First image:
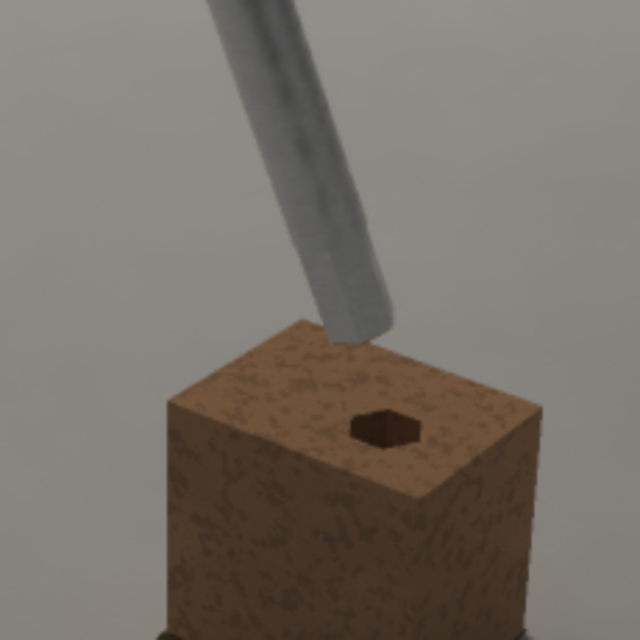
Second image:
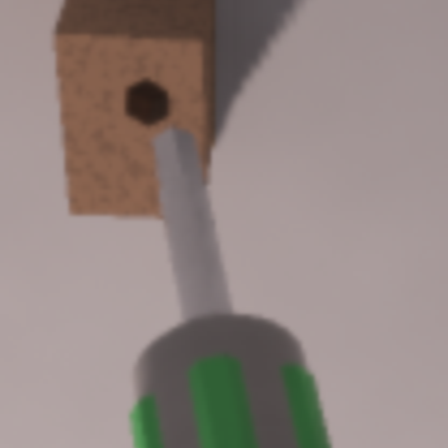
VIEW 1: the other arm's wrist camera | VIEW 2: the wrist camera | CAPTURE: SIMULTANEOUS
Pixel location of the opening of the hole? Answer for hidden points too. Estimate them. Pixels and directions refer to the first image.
(385, 429)
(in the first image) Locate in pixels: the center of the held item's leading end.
(362, 328)
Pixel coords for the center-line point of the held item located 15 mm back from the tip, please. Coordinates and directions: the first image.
(313, 183)
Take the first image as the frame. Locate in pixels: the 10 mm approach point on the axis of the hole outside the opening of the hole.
(390, 335)
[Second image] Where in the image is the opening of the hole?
(147, 102)
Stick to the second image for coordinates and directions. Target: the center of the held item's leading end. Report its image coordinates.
(173, 143)
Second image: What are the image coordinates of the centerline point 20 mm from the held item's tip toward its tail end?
(194, 247)
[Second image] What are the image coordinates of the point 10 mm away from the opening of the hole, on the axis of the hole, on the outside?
(141, 134)
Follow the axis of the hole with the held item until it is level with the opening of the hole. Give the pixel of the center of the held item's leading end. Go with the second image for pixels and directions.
(179, 102)
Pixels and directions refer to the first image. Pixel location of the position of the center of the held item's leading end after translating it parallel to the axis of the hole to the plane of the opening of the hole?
(357, 450)
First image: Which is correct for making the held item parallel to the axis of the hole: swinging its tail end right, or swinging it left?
Right
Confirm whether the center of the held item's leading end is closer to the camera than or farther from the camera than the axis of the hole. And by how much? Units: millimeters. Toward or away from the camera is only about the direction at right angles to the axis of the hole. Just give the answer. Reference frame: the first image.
4.2 mm closer
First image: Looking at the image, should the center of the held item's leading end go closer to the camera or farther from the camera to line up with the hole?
Farther
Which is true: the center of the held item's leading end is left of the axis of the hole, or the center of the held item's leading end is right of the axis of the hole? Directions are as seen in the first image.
Left
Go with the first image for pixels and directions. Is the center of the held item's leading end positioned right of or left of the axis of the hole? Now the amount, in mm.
2.5 mm left
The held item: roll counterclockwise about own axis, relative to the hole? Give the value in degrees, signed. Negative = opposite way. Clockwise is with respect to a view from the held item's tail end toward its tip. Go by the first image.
+3
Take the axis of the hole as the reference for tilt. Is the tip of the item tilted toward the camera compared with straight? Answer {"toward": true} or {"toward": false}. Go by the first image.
{"toward": false}
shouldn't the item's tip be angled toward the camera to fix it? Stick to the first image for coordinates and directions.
yes
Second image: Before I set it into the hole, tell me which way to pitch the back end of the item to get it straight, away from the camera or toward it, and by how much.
Toward the camera by 12°
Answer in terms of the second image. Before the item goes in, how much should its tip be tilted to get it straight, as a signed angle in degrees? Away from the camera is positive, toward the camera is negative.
+12°
